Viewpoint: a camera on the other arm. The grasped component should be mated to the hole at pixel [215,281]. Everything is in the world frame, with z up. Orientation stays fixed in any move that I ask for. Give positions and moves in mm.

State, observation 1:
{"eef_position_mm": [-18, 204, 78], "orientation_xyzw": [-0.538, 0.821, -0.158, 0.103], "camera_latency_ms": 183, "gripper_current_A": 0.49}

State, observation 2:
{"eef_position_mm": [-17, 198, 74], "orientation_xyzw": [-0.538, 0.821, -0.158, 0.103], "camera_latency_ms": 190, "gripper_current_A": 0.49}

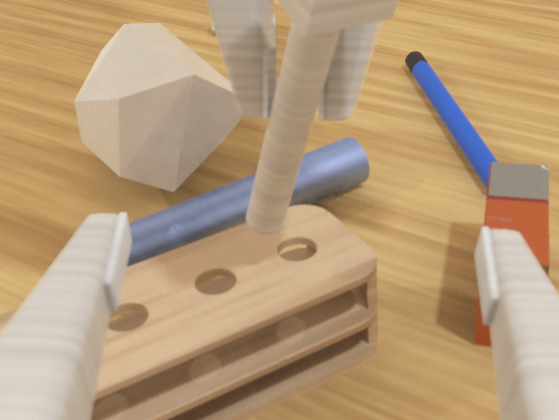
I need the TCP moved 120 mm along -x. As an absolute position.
[-137, 198, 74]
